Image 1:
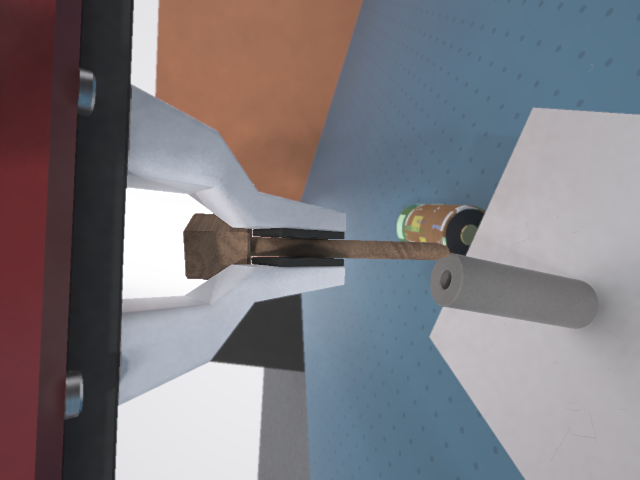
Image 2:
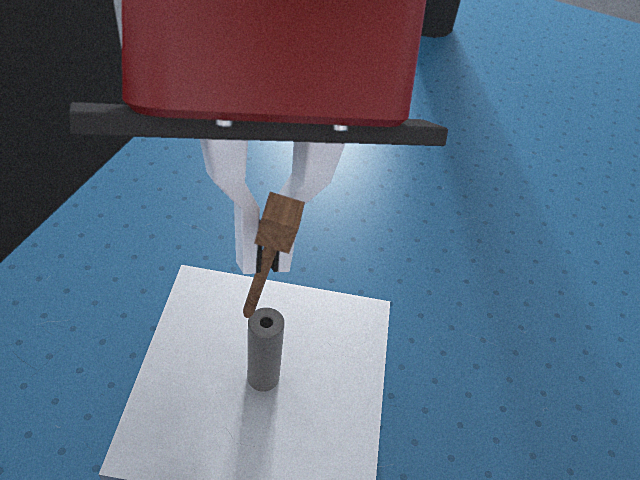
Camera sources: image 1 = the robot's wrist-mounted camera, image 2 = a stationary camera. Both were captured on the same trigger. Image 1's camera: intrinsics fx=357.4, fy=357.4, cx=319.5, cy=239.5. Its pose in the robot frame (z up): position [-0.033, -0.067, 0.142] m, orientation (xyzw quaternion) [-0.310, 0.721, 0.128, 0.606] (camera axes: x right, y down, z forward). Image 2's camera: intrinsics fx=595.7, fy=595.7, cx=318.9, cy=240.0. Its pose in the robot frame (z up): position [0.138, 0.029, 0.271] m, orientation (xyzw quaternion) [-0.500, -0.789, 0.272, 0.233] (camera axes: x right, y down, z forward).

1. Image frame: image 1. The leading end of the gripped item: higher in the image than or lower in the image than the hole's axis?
Higher

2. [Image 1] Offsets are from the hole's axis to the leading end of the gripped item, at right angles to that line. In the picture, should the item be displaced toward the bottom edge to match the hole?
Yes

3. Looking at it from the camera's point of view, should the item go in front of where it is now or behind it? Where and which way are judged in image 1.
behind

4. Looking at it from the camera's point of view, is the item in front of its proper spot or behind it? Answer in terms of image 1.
front

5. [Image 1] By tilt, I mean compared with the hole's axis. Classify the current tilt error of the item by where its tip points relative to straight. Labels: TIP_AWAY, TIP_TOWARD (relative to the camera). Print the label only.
TIP_TOWARD

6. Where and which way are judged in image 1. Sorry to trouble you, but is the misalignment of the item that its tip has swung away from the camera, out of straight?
No

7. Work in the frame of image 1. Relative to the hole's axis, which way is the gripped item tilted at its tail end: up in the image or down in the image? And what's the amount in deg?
9.5° down
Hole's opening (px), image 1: (444, 279)
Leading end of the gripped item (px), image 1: (446, 251)
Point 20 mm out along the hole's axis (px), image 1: (368, 264)
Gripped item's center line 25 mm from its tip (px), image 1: (342, 248)
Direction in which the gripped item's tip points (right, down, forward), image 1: [0.99, 0.03, 0.16]
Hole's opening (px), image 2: (266, 321)
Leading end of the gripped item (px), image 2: (247, 314)
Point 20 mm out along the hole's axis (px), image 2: (268, 288)
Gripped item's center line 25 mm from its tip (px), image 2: (261, 274)
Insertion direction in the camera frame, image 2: [-0.10, 0.66, 0.74]
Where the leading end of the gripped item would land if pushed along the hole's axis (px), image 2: (247, 318)
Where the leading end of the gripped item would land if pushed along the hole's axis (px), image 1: (455, 253)

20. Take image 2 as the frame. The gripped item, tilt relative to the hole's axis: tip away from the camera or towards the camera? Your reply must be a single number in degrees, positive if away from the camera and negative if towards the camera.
2.7

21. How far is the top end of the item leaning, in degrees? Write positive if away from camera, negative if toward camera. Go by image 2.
-2.7°
